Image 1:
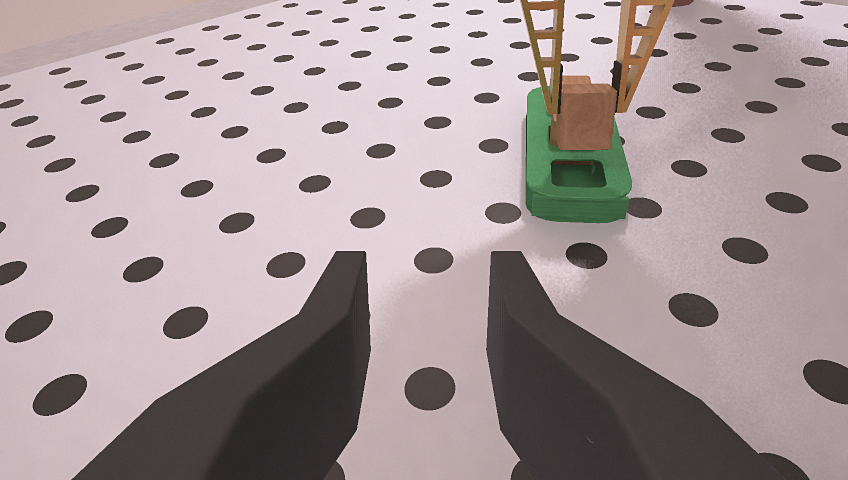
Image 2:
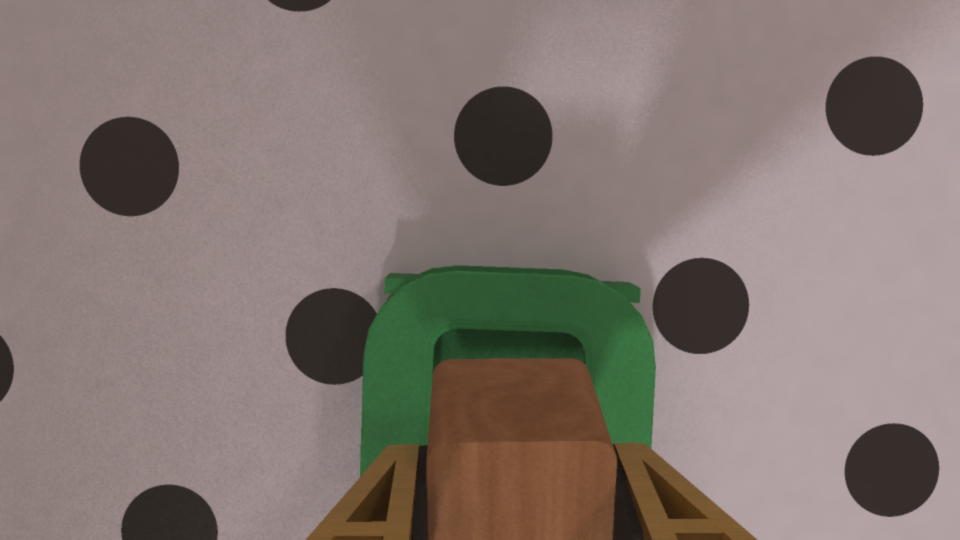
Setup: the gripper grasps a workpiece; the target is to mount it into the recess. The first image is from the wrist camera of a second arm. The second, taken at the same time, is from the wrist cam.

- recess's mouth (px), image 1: [577, 171]
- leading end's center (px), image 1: [582, 143]
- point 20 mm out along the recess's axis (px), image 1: [581, 140]
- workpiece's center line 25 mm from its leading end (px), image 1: [585, 97]
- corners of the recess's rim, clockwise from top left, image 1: [550, 157], [602, 158], [608, 186], [552, 185]
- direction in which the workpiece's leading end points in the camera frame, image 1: [0.04, 0.91, 0.42]
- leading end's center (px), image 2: [510, 429]
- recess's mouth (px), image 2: [507, 406]
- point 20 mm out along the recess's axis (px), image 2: [512, 432]
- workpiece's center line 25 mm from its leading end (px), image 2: [518, 507]
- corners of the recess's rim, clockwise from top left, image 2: [434, 328], [586, 334], [579, 483], [428, 478]
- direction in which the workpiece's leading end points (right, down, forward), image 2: [-0.02, -0.30, 0.95]
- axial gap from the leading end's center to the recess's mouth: 18.2 mm
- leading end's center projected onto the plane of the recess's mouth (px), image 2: [505, 406]
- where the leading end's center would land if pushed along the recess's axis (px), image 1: [578, 171]

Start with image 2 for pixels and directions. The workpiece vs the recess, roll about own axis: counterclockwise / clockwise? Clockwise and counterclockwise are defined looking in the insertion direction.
counterclockwise

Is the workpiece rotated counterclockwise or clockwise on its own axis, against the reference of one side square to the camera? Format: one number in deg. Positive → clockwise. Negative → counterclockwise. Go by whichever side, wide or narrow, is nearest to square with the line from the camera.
6

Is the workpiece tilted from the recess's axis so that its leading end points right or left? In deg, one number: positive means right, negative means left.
0

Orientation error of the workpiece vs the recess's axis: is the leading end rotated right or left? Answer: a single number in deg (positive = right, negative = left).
0

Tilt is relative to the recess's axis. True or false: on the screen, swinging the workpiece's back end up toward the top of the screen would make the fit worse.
False
